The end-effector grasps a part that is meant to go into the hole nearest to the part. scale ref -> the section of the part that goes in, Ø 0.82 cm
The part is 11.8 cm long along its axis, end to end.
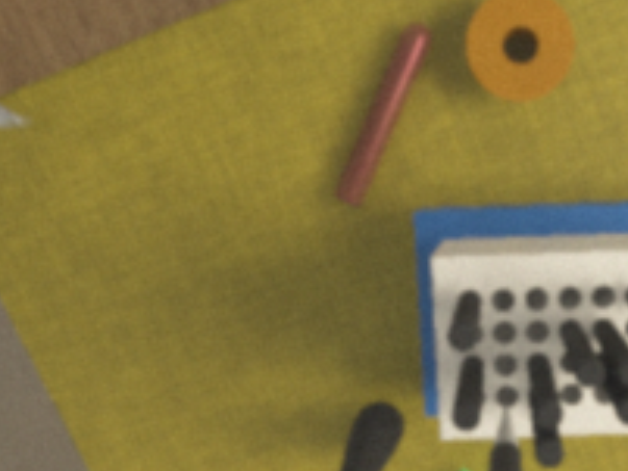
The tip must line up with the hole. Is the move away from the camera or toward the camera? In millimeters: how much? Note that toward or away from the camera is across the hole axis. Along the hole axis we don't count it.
Away, 3.2 mm
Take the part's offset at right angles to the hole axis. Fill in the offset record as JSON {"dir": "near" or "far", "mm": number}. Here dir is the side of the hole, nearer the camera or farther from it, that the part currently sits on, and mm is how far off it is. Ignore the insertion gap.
{"dir": "near", "mm": 3.2}
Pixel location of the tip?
[506, 407]
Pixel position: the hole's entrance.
[506, 396]
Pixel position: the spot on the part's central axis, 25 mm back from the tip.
[506, 427]
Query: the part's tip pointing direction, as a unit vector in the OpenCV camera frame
[0.01, -0.16, 0.99]
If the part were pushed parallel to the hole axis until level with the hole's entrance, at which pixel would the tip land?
[505, 388]
